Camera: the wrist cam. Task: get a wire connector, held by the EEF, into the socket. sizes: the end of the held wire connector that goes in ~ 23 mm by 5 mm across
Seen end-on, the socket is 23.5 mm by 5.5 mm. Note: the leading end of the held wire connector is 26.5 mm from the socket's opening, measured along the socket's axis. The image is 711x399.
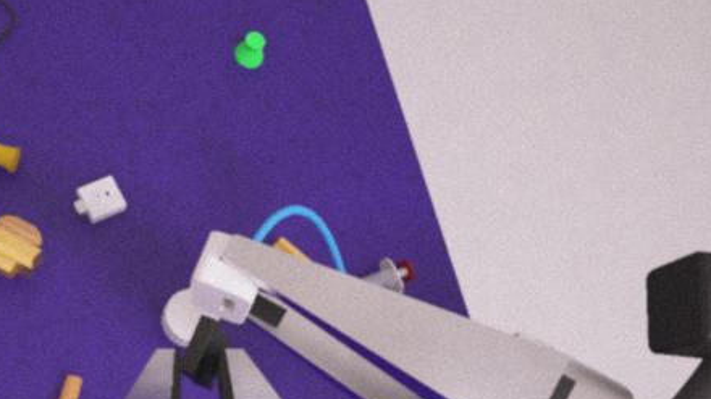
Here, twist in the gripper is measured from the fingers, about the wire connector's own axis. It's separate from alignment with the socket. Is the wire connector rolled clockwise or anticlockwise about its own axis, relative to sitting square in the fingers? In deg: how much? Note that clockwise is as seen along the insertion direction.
anticlockwise, 14.5 degrees

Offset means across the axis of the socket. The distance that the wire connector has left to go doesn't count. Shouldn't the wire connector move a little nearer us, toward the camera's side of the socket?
No

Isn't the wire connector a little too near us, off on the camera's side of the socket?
Yes

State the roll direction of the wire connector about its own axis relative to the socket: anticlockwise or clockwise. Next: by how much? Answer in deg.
anticlockwise, 14.6 degrees

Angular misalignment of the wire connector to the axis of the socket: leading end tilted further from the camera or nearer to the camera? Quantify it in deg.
0.0 degrees
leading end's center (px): [217, 328]
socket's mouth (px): [227, 305]
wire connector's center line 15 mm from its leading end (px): [196, 376]
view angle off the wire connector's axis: 79.3 degrees
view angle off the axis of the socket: 77.0 degrees
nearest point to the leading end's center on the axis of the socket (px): [203, 363]
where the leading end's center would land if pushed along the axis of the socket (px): [251, 245]
